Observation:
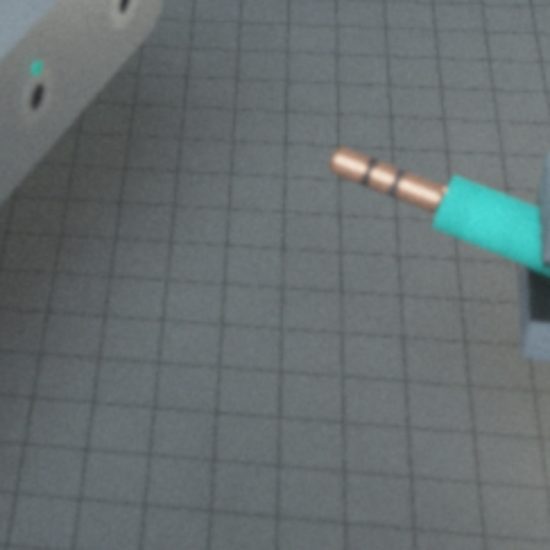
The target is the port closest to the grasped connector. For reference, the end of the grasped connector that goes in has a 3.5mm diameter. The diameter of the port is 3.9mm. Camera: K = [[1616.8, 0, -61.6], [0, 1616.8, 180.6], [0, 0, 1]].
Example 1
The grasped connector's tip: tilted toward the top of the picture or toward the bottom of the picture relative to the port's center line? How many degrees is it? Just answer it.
4 degrees up
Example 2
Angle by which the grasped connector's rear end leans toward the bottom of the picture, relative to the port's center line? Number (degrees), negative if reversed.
4
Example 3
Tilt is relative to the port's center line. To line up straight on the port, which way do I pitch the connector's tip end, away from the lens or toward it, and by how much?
Away from the lens, 8°
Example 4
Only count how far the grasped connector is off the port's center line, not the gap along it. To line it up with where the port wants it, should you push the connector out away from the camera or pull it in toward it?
Pull in
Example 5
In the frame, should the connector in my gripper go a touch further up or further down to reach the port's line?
down
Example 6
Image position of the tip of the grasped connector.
(333, 158)
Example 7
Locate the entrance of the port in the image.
(37, 96)
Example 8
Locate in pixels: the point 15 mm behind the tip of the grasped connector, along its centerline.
(451, 204)
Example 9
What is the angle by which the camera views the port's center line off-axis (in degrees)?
66
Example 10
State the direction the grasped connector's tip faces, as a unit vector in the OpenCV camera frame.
[-0.87, -0.38, 0.32]
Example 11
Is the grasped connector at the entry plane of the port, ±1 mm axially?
No
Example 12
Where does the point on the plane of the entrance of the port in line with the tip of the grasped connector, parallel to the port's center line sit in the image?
(52, 72)
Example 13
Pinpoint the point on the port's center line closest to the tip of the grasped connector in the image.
(319, 185)
